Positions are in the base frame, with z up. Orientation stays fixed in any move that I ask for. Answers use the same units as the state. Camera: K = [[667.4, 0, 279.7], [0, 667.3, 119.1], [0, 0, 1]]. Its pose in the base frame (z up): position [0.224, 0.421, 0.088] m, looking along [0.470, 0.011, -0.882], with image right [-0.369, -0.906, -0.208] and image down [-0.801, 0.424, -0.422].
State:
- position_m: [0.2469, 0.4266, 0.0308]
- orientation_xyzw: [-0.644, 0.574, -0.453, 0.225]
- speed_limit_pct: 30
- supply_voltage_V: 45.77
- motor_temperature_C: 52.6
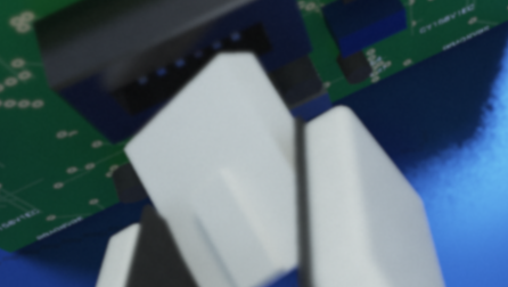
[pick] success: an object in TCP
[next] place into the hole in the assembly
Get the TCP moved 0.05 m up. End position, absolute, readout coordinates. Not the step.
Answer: [0.2469, 0.4266, 0.0808]
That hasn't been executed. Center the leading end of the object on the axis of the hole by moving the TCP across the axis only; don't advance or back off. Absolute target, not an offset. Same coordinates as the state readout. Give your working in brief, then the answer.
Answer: Now at [0.2469, 0.4266, 0.0308]
Move by [0.0000, -0.0017, -0.0008]
x: 0.2469 + 0.0000 = 0.2469
y: 0.4266 - 0.0017 = 0.4249
z: 0.0308 - 0.0008 = 0.0300
Answer: [0.2469, 0.4249, 0.0300]
